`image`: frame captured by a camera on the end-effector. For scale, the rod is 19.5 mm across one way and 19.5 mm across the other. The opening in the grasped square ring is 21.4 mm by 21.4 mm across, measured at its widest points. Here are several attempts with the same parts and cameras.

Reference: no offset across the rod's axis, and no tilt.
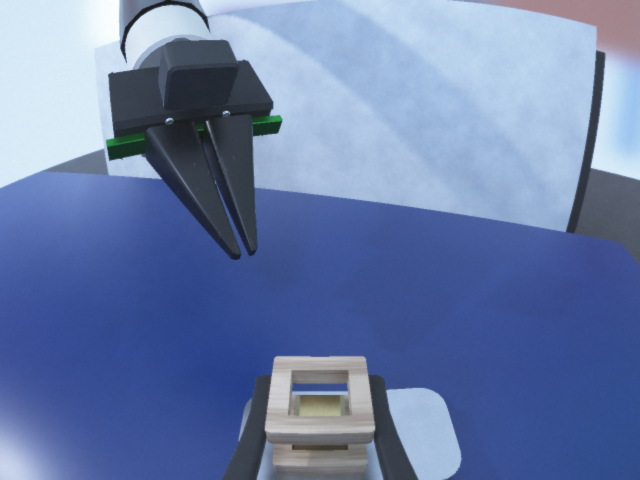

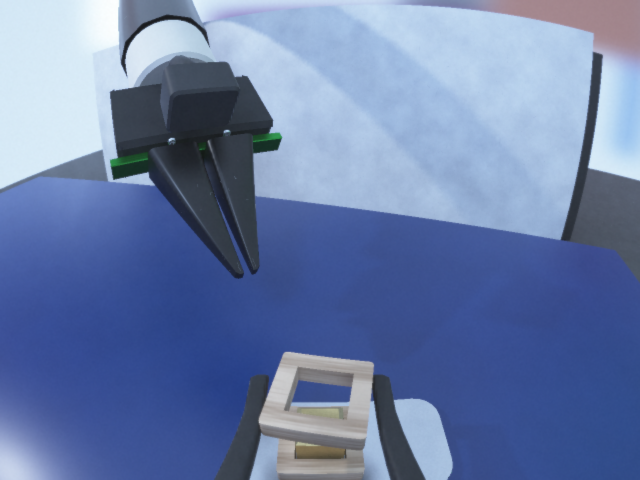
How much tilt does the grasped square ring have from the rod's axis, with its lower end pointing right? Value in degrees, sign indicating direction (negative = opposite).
0
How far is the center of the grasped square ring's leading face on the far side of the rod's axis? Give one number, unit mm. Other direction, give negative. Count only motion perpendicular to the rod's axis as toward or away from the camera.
-2.2
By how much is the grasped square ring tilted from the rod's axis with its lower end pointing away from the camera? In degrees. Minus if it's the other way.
0
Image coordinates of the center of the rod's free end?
(320, 423)
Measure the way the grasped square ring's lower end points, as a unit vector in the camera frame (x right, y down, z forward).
[0.00, 0.89, 0.45]
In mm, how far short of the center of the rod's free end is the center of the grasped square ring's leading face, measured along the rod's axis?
16.1 mm

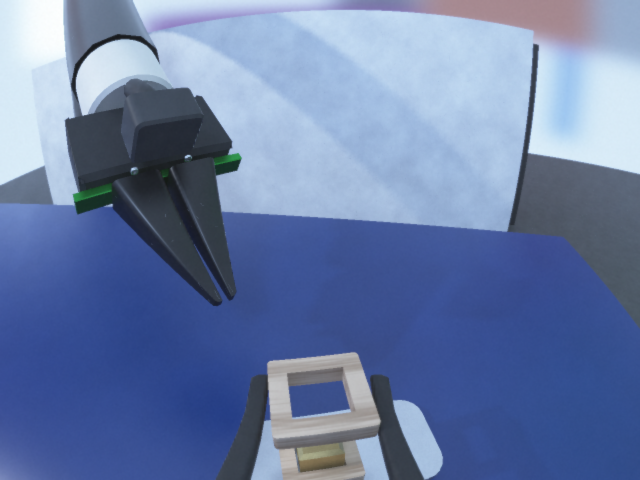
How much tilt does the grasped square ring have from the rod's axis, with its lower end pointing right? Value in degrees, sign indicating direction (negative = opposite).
0
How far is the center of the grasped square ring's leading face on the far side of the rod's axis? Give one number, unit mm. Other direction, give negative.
-2.9
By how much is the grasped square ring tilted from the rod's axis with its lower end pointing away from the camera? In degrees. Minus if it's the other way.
0
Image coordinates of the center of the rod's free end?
(318, 436)
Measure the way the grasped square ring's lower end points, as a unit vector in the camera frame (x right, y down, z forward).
[0.00, 0.89, 0.45]
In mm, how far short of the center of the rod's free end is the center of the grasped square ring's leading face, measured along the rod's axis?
28.0 mm

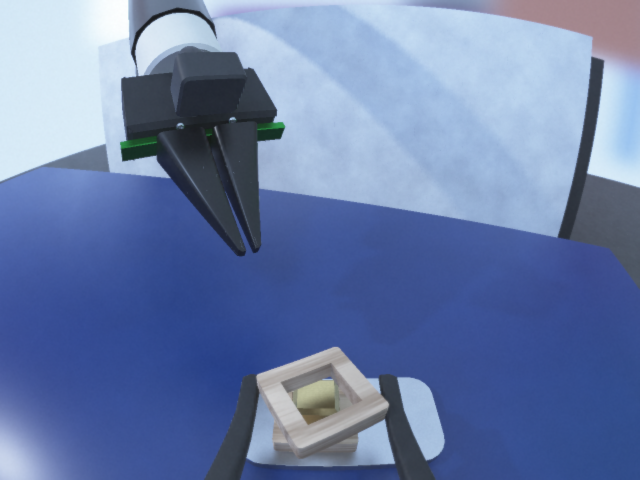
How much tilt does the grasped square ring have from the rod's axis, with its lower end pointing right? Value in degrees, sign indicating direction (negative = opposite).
0
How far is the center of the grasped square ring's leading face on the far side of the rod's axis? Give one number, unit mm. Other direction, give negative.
-14.1
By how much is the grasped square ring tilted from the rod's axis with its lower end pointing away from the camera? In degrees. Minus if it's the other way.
0
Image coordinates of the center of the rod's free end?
(316, 394)
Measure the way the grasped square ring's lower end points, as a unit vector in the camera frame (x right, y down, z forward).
[-0.02, 0.89, 0.45]
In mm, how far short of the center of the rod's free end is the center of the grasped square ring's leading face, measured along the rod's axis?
11.1 mm

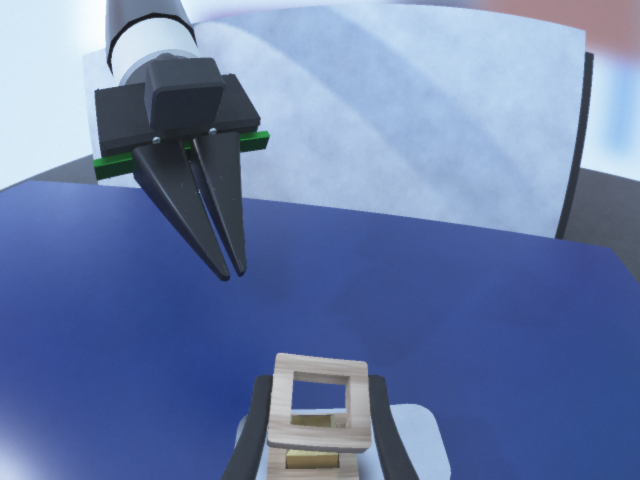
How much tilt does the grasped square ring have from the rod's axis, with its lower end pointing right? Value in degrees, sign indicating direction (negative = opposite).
-10
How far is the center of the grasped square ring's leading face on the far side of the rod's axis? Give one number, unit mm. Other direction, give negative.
4.8
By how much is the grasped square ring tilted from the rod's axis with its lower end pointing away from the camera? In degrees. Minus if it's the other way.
15
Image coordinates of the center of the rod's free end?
(311, 431)
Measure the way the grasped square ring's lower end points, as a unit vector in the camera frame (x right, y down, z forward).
[-0.17, 0.74, 0.65]
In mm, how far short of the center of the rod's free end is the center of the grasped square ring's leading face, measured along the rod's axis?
10.0 mm

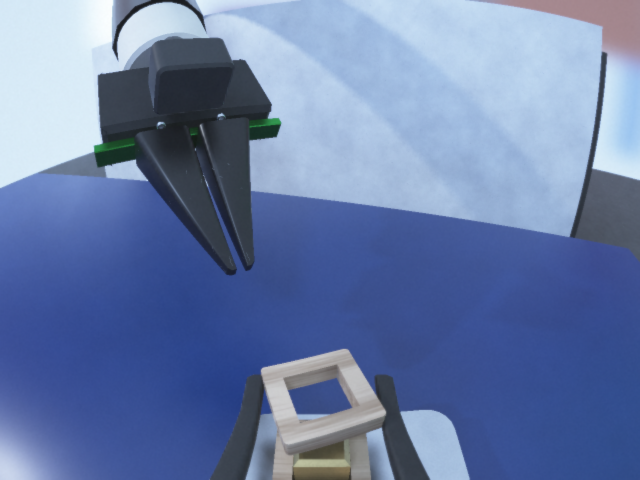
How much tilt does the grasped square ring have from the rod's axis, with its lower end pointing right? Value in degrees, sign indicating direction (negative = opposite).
0
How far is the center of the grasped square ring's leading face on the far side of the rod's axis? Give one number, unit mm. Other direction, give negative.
13.4
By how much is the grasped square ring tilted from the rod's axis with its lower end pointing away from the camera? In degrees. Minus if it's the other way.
0
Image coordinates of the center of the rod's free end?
(321, 441)
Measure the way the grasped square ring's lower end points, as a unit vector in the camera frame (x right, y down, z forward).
[0.00, 0.89, 0.45]
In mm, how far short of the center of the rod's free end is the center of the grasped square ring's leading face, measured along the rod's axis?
4.5 mm
